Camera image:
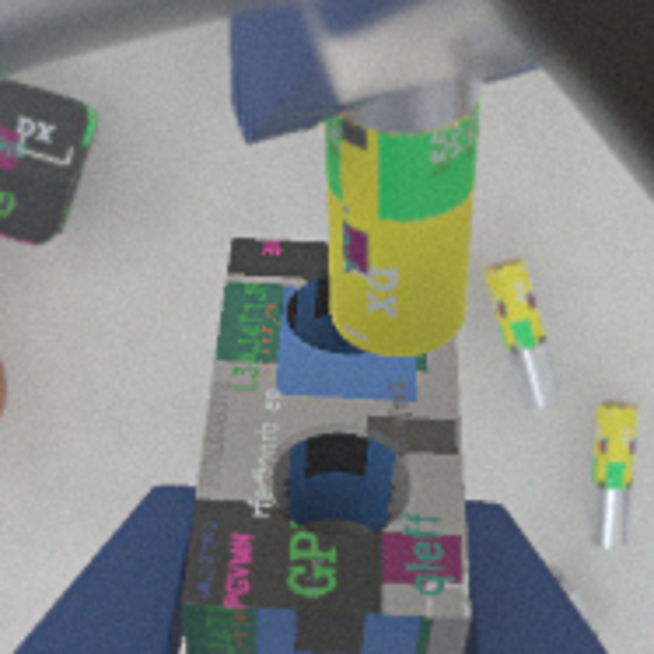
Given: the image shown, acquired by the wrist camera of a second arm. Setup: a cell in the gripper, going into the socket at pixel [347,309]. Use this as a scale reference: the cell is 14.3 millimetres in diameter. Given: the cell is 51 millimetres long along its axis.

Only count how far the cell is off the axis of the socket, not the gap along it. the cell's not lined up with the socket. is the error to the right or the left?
to the right
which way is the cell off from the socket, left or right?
right
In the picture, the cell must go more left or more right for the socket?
More left
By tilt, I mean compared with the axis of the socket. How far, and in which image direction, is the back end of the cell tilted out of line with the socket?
4° to the left
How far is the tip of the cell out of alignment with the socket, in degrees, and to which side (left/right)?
4 degrees, right
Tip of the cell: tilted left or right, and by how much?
Right by 4°
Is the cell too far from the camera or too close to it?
Too close to the camera, by 14.2 mm.
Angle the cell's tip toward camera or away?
toward
